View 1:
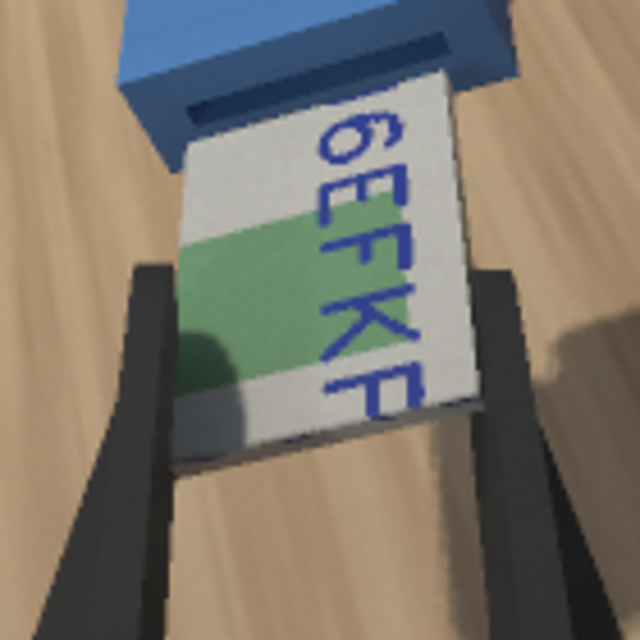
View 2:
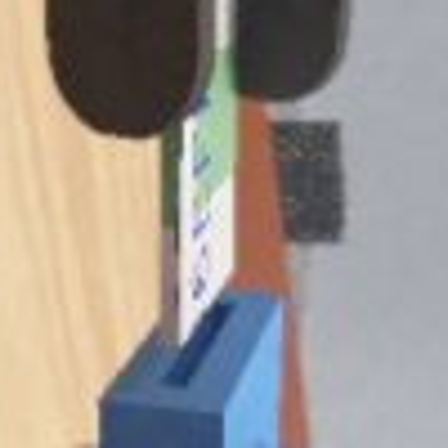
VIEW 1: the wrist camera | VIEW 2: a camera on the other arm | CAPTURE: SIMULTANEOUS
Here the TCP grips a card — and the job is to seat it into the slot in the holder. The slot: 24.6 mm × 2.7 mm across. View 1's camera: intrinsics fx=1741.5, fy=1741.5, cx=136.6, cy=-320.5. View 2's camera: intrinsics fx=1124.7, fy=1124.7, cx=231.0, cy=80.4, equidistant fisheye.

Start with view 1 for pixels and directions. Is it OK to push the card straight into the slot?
Yes. It's lined up and straight, so push it straight in.
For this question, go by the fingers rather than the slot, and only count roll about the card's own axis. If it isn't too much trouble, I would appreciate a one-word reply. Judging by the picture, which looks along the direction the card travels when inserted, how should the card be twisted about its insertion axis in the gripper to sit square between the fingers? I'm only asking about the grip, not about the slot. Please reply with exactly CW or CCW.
CW
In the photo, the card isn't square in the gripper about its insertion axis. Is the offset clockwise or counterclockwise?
Counterclockwise
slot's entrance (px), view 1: (315, 80)
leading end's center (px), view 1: (317, 114)
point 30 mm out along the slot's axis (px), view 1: (320, 365)
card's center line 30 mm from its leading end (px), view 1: (322, 414)
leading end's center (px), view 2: (199, 305)
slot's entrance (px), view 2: (201, 340)
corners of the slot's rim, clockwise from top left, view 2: (213, 301), (236, 303), (185, 388), (158, 385)
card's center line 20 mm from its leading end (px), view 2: (201, 116)
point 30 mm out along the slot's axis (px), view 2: (204, 56)
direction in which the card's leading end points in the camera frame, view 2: [-0.02, 0.99, 0.15]
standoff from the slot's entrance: 3.9 mm
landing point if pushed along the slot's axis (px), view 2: (198, 340)
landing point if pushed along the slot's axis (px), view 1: (316, 83)
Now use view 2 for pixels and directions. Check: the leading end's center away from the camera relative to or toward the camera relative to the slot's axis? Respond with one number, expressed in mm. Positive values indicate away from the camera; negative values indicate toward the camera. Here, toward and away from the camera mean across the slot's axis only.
0.1
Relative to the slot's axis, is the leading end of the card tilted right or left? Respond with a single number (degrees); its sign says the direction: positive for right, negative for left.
0
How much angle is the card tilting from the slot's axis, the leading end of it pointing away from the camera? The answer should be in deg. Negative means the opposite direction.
0
